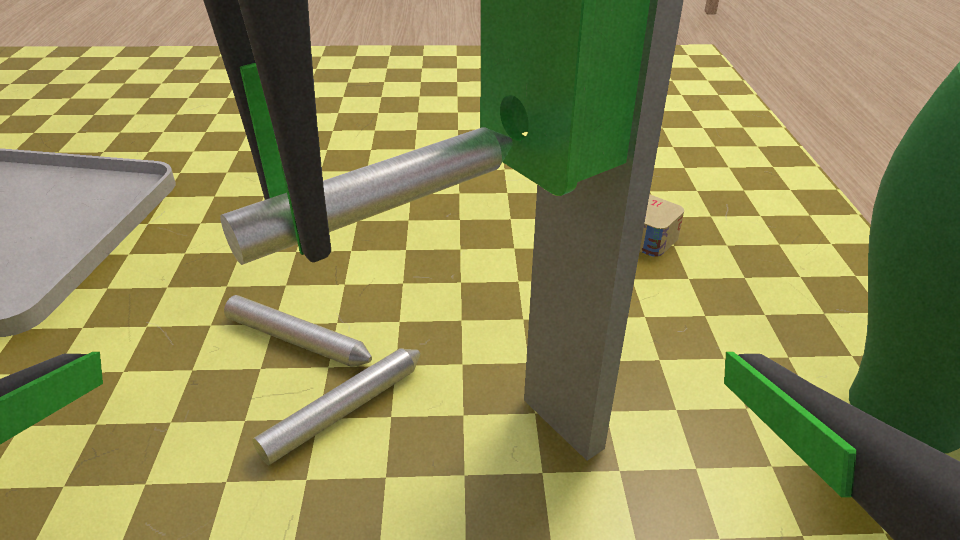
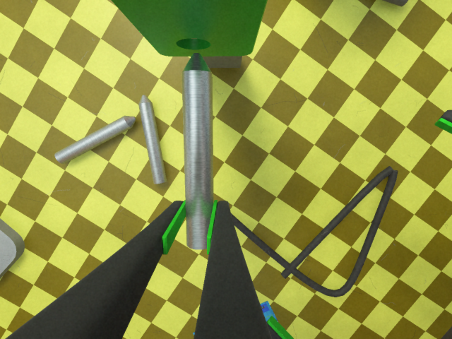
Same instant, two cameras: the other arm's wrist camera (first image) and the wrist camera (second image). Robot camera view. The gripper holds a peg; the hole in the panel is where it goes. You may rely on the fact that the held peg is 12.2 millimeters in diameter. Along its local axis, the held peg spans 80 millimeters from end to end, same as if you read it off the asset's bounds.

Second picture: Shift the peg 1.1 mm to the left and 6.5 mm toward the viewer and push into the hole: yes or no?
Yes. It's already straight, so go ahead.
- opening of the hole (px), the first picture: [513, 118]
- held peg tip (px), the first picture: [509, 141]
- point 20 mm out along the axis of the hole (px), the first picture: [454, 137]
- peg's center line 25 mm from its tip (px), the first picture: [434, 168]
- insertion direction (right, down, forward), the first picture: [0.80, -0.36, 0.48]
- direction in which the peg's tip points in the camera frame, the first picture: [0.80, -0.37, 0.47]
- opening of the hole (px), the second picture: [193, 44]
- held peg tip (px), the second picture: [196, 54]
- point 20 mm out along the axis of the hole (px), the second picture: [195, 100]
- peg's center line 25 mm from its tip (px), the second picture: [197, 118]
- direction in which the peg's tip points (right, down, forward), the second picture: [0.00, -0.99, -0.17]
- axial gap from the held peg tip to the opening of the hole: 1.5 mm
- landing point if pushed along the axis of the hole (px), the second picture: [196, 49]
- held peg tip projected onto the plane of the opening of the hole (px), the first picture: [513, 140]
